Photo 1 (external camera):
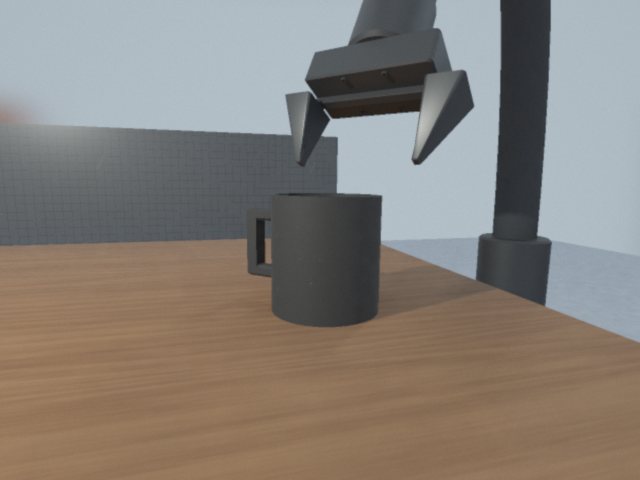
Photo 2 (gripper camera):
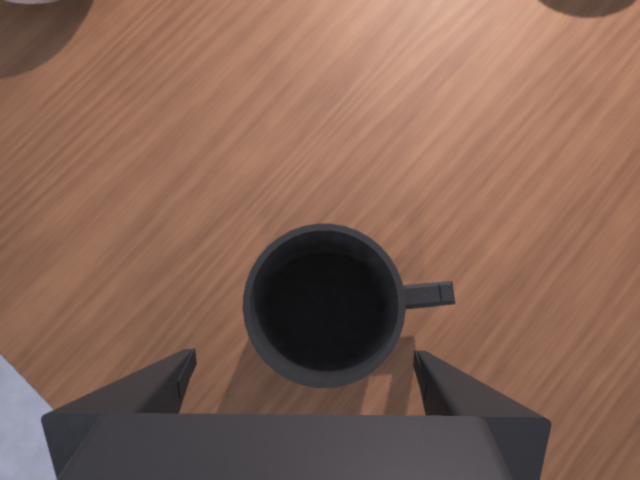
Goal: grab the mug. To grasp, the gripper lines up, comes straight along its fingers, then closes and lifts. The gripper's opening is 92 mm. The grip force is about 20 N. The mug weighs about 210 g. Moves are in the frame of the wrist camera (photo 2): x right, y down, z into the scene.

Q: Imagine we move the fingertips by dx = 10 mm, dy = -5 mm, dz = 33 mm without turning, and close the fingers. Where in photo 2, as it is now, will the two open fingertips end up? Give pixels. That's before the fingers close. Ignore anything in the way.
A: (233, 328) and (419, 329)

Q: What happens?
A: It's held firmly, and lifts cleanly.
